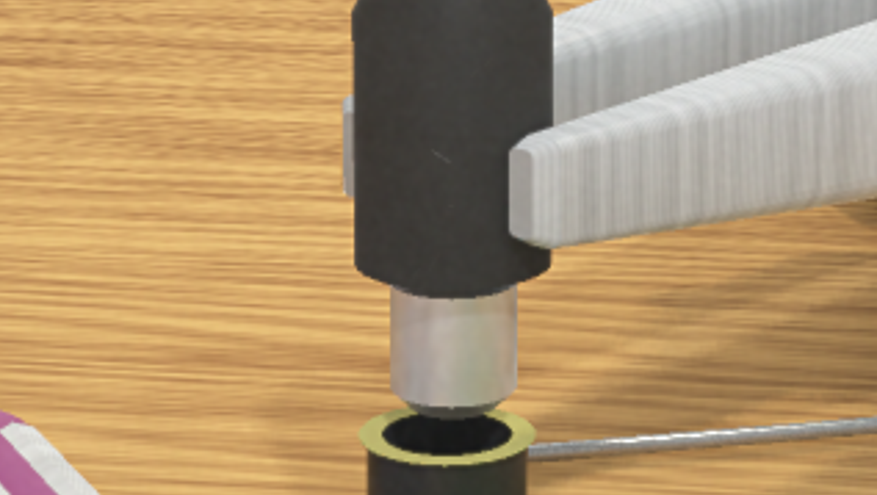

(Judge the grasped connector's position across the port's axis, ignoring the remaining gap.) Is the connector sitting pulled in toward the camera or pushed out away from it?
Pushed out away from the camera, 2 mm.

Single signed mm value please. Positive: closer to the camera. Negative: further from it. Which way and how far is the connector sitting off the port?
-2

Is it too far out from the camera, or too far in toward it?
Too far out from the camera, 2 mm.
